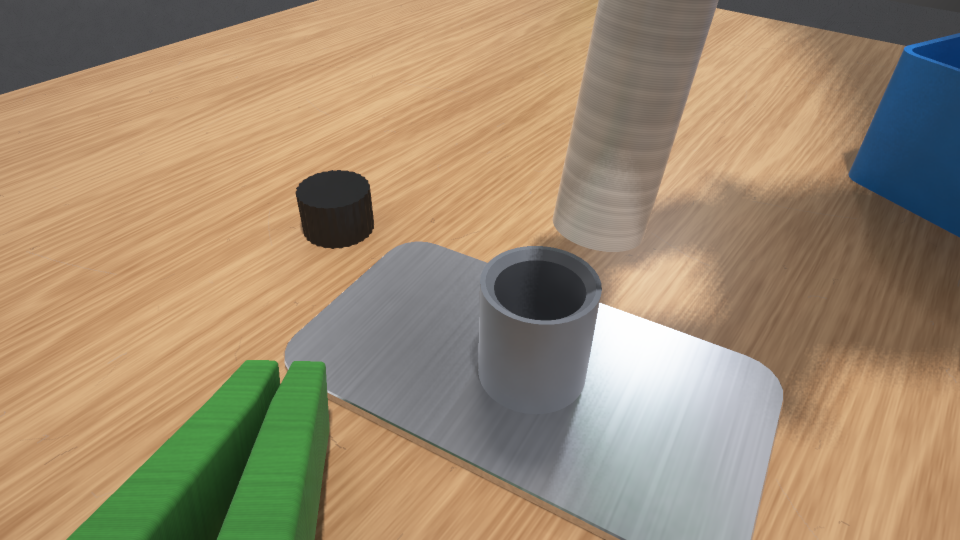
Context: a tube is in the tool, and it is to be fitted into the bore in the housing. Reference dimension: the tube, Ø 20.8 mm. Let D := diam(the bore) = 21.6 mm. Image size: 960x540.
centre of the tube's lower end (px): [597, 226]
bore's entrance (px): [540, 282]
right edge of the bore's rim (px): [587, 288]
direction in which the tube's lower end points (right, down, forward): [-0.11, 0.81, 0.57]
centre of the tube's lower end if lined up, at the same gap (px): [544, 240]
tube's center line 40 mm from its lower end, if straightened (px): [626, 49]
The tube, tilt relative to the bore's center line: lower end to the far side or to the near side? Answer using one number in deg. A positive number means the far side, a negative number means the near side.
-5
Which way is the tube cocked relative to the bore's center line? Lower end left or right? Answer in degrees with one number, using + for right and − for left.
-5
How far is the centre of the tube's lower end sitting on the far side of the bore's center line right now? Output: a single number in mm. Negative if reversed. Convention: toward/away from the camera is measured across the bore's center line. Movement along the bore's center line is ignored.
8
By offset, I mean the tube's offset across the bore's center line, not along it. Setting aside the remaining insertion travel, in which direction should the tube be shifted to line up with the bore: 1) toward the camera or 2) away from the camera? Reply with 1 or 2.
1
